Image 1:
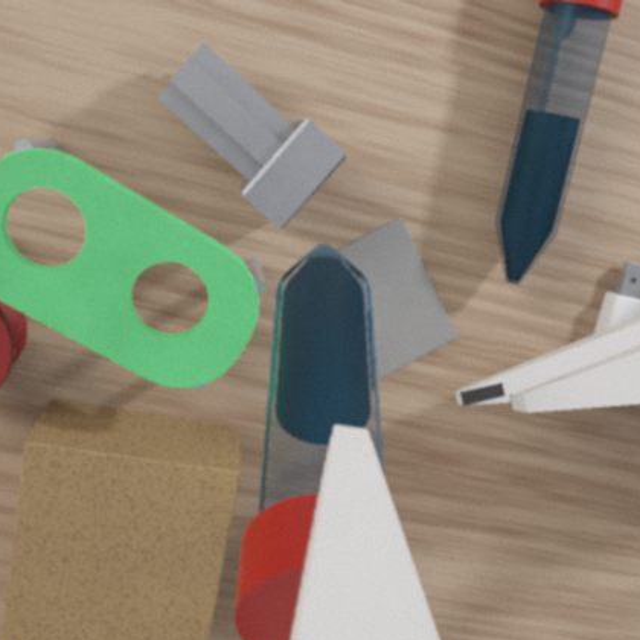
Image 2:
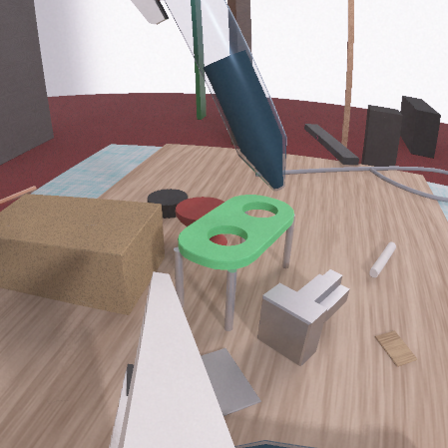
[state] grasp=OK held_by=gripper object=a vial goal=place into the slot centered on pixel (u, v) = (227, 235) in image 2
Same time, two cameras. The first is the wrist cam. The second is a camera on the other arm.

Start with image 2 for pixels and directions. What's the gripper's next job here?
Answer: Swing the vial's tail end 23.4° right and 4.6° closer to the camera, pivoting on its leading end. Shift the vial 23.1 mm left and 37.9 mm farther from the camera. Then push it straight in.
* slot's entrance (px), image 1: [169, 300]
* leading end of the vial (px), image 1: [323, 252]
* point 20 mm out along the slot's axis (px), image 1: [165, 315]
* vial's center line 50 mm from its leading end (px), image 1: [323, 389]
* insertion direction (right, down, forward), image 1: [-0.12, -0.27, 0.95]
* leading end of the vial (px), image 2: [278, 188]
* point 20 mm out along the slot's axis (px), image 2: [228, 201]
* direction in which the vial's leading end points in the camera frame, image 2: [0.44, 0.83, 0.34]
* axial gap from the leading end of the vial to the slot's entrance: 45.1 mm
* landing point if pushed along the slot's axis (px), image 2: [269, 278]
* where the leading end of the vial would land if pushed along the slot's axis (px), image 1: [305, 229]
